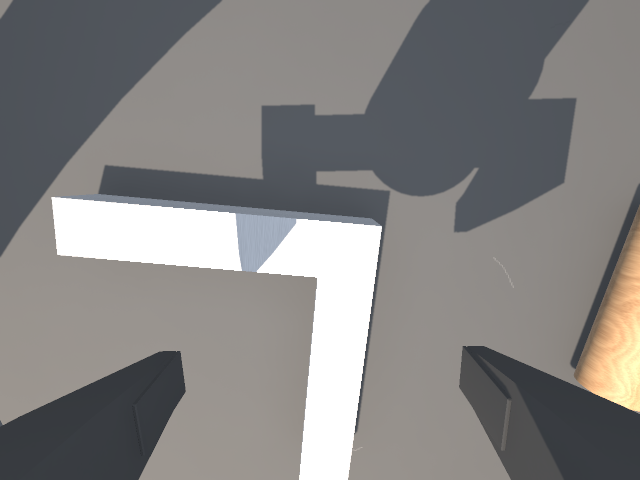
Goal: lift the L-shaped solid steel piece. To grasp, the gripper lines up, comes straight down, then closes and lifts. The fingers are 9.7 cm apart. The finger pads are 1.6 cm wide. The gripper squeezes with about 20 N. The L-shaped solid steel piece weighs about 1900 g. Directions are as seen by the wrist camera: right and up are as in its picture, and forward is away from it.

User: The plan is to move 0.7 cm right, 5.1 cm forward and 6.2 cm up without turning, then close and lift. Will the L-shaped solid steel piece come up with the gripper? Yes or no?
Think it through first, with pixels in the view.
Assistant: Open fingertips: (241, 210) and (425, 206)
Their height above the table: 1.6 cm
Way in: a finger hits the L-shaped solid steel piece at (233, 229).
Answer: No
